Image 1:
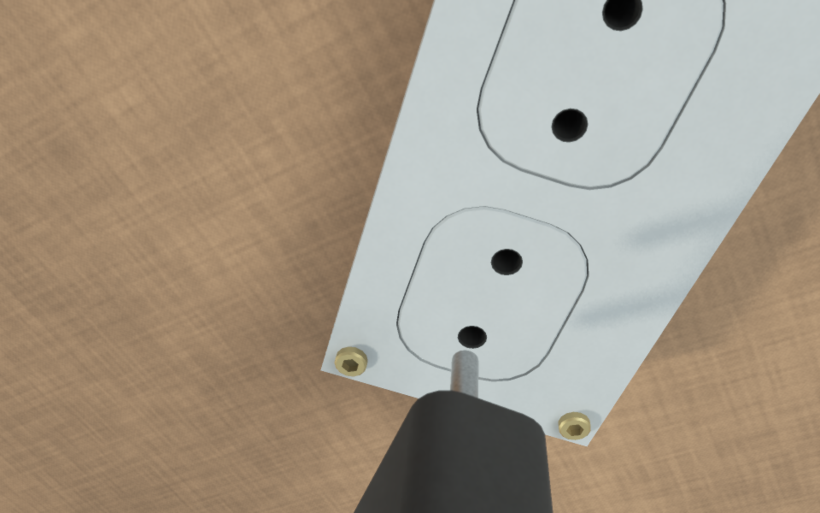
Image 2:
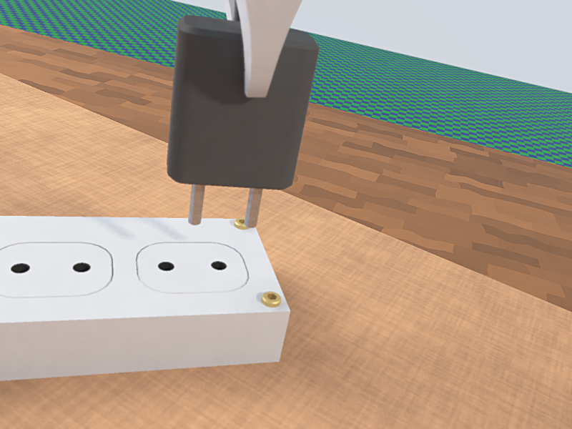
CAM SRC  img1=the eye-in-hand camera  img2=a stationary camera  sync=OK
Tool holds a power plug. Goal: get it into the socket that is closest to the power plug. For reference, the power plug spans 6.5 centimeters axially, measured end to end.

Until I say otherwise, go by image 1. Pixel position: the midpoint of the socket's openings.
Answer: (488, 301)
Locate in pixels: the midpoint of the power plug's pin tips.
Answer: (443, 396)
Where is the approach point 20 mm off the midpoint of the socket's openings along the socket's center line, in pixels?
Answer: (489, 371)
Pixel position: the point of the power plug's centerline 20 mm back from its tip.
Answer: (436, 492)
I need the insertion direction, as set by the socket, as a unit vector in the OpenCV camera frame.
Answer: [0.09, -0.54, 0.84]
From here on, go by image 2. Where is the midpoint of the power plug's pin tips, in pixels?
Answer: (222, 224)
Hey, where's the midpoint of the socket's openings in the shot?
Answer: (192, 265)
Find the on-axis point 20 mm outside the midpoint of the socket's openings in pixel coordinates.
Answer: (198, 218)
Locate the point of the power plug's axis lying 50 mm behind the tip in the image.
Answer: (242, 80)
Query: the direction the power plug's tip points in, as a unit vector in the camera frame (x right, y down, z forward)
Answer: [-0.17, 0.87, 0.47]
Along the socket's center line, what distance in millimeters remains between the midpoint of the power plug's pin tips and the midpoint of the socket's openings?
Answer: 21.2 mm
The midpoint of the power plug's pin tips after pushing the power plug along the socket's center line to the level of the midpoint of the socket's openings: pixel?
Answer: (215, 275)
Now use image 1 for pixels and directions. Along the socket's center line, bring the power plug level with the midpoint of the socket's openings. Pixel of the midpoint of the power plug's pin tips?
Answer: (448, 321)
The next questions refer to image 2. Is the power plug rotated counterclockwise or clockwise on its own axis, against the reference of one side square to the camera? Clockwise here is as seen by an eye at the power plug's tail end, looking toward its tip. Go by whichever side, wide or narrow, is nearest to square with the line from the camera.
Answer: Counterclockwise
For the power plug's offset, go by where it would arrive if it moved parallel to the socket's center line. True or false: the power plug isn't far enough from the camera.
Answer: True
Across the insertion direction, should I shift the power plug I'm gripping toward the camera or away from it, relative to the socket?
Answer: I should shift it away from the camera.
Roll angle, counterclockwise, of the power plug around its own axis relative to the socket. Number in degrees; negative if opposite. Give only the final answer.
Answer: -4.2
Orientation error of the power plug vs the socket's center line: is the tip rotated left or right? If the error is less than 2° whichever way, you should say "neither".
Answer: neither
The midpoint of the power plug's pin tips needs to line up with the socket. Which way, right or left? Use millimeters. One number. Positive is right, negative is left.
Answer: -8.4
